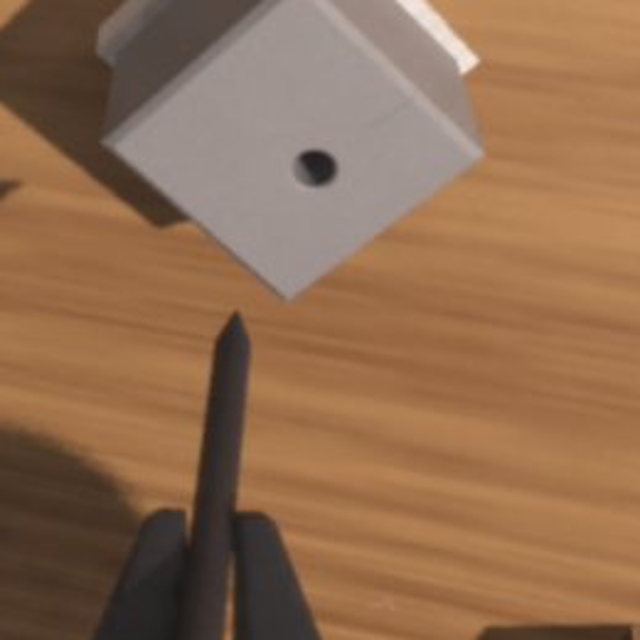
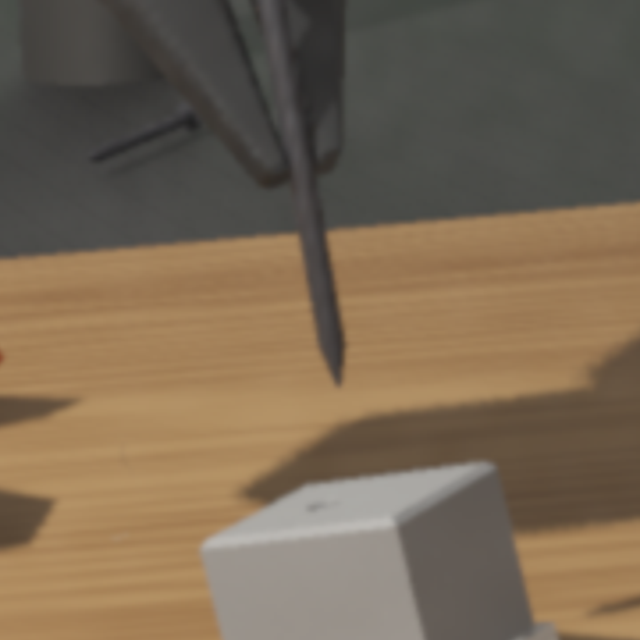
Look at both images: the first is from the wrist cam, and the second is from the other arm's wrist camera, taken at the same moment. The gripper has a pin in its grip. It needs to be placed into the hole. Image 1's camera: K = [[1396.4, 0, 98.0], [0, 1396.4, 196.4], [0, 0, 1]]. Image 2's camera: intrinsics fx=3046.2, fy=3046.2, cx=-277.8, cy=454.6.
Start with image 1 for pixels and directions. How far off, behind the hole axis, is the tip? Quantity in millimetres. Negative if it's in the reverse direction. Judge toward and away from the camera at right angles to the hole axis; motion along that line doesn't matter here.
6.8
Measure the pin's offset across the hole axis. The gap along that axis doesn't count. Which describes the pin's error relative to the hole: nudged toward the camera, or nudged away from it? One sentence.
It's nudged away from the camera.
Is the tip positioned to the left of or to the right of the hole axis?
left
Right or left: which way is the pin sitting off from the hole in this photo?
left
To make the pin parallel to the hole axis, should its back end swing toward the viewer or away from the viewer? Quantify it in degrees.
away, 1°
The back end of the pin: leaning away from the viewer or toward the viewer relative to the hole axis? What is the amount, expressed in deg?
toward, 1°
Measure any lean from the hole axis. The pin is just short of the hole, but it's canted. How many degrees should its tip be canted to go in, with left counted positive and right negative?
+4°
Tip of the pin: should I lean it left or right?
Left.
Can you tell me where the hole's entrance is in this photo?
(313, 170)
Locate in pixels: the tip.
(236, 312)
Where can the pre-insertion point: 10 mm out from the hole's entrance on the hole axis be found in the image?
(319, 238)
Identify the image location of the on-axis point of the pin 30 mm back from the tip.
(203, 603)
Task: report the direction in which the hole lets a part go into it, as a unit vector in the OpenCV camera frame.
[0.08, -0.53, 0.84]
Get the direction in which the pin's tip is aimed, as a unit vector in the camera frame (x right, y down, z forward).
[0.15, -0.52, 0.84]
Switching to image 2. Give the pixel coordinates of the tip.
(339, 387)
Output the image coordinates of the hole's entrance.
(325, 504)
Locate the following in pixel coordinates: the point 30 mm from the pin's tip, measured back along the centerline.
(289, 101)
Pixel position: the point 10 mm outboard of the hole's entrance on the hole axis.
(301, 409)
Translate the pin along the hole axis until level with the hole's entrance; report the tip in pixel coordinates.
(362, 480)
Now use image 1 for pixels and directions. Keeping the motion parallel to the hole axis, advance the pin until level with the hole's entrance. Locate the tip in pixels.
(236, 241)
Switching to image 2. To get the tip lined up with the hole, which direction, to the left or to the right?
left
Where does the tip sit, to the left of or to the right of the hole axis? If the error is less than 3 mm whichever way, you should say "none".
right
